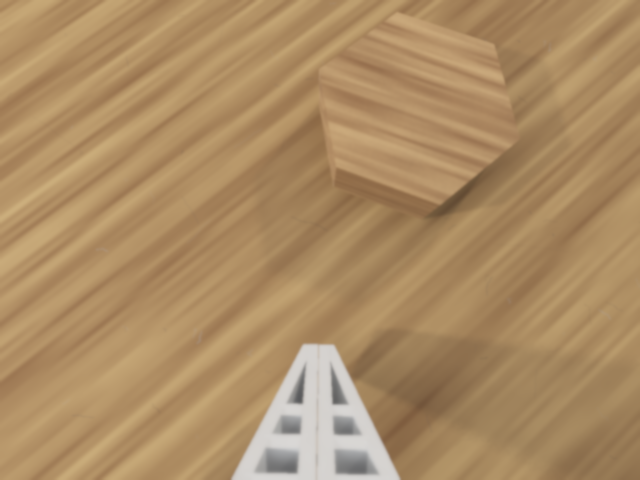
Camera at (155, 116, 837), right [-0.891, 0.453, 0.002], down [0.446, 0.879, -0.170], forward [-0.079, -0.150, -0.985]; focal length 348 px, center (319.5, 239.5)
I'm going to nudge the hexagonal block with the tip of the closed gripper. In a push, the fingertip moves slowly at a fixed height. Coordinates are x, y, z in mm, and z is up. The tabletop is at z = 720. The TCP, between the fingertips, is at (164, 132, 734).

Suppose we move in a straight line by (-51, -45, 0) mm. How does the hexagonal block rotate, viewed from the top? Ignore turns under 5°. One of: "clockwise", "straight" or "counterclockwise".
straight
